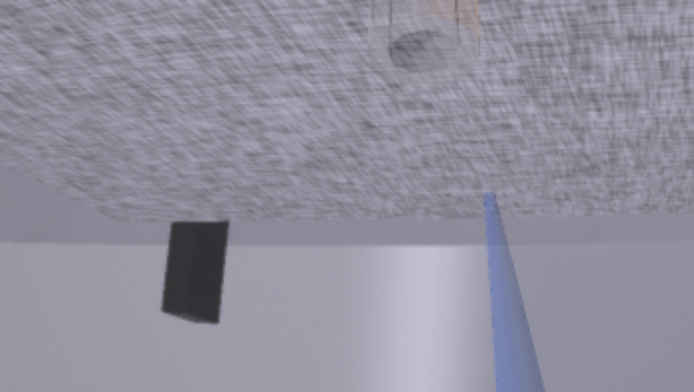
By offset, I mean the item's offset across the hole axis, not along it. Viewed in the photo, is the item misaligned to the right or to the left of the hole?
Right
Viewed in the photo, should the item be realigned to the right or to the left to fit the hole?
Left
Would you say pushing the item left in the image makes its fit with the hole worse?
No
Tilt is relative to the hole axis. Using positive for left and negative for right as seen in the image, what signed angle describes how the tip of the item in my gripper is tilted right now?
4°
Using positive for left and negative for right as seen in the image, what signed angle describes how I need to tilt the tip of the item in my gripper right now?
-4°
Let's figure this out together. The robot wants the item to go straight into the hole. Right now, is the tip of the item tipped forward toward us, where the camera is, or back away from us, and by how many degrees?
Back away from us, 4 degrees.
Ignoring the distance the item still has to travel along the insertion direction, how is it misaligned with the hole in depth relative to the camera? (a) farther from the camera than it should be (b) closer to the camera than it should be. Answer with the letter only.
a
